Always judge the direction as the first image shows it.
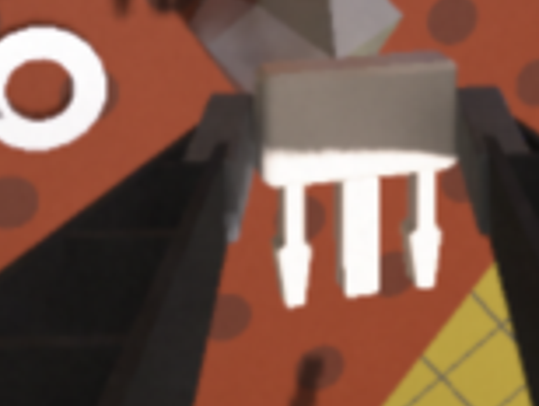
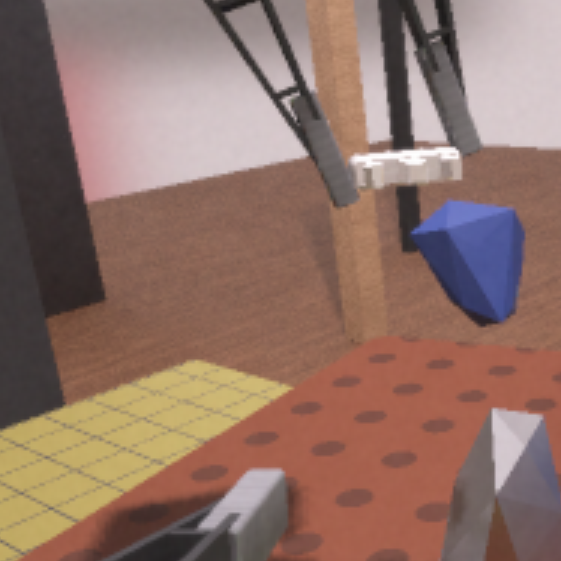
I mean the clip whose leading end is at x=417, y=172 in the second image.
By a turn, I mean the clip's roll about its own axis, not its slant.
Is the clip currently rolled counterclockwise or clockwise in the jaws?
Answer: Counterclockwise
